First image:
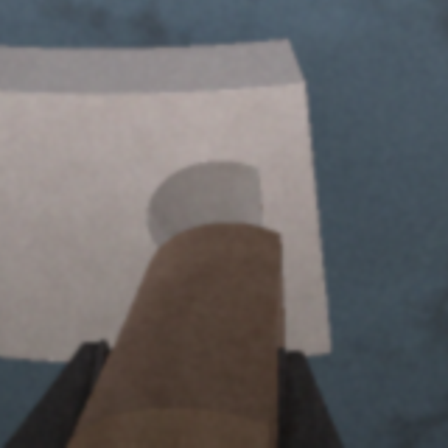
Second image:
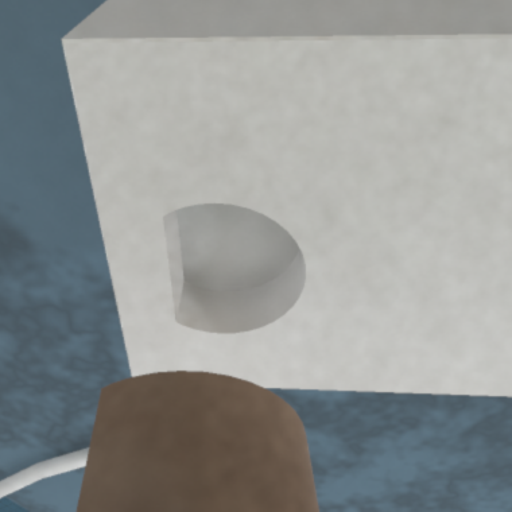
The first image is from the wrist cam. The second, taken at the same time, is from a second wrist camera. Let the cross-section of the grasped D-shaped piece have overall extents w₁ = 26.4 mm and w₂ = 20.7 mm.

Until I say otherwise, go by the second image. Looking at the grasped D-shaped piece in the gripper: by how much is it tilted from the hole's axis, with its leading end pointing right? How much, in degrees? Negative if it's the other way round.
-5
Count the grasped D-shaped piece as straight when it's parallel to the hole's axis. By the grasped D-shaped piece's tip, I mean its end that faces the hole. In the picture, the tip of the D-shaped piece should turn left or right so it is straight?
right
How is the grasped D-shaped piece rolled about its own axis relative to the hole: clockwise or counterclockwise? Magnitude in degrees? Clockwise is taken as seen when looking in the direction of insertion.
3 degrees clockwise
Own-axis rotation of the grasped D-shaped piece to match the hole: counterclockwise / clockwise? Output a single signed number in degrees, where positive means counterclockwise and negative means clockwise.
3
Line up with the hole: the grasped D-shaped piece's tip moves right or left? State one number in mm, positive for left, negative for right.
-1.6
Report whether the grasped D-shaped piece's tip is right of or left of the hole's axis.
left
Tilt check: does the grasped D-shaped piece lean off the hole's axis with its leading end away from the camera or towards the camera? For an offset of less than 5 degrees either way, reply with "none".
none
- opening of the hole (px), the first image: [221, 220]
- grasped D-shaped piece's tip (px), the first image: [233, 288]
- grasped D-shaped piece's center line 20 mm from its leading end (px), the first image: [221, 353]
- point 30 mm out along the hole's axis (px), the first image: [222, 294]
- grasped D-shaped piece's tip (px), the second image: [183, 449]
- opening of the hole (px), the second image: [218, 274]
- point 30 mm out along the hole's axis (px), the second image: [196, 472]
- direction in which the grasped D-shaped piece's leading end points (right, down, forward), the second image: [-0.03, -0.54, 0.84]
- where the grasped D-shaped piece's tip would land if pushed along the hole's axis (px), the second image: [208, 273]
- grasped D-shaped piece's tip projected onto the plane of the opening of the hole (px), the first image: [230, 220]
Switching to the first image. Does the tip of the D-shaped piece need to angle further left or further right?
Further left
